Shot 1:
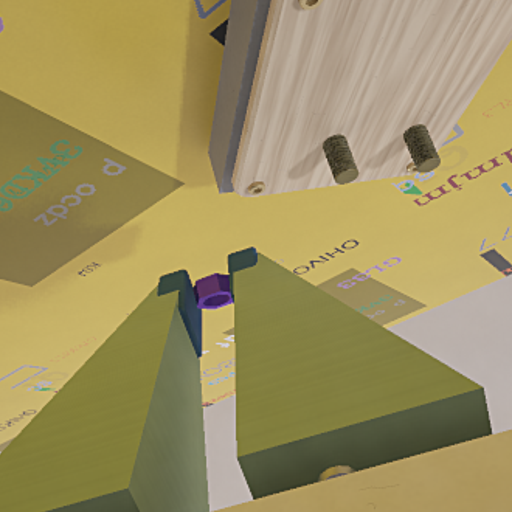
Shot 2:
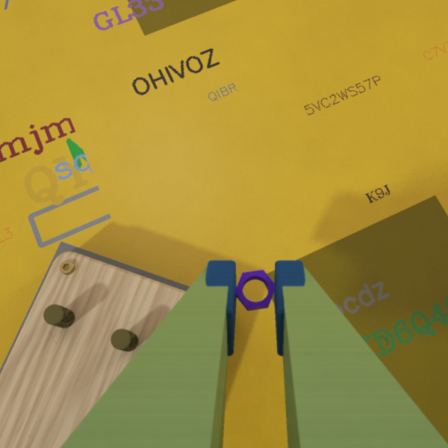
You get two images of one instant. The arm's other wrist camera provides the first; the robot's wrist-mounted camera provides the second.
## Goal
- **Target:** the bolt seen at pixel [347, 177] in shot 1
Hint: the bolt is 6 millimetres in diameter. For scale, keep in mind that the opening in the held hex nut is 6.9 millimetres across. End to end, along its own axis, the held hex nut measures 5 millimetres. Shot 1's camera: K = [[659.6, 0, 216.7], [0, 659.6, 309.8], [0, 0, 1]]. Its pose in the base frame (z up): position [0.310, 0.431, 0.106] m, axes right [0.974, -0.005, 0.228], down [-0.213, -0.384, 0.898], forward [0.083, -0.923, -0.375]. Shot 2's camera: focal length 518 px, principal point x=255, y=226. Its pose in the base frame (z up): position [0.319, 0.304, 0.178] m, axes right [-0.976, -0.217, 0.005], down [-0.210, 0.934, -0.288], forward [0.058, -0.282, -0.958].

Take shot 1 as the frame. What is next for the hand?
Move the held hex nut 38.0 mm to the right and 11.6 mm toward the viewer. Then push it straight on.
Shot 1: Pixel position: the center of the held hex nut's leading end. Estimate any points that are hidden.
x=212, y=282
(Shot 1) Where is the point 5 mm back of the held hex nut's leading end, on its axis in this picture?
x=216, y=300
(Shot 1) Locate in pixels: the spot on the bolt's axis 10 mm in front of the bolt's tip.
x=360, y=213
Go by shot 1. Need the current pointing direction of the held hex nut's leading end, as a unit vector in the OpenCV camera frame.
[-0.21, -0.90, 0.37]
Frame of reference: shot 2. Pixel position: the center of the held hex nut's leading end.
x=255, y=292
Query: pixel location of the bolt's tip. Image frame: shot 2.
x=120, y=338
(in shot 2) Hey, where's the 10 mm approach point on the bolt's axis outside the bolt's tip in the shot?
x=111, y=335
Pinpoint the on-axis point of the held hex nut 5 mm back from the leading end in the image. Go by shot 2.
x=255, y=288
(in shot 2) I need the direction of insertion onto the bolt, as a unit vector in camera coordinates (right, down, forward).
[-0.01, 0.29, 0.96]
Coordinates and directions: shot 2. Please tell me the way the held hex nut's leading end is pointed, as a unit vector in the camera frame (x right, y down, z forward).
[-0.02, 0.29, 0.96]
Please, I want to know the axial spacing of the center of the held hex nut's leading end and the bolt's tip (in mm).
9.9 mm
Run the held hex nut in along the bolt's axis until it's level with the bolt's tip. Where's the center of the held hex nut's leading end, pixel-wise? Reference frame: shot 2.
x=255, y=297
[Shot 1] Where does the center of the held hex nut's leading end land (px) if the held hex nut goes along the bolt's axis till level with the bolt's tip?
x=203, y=248
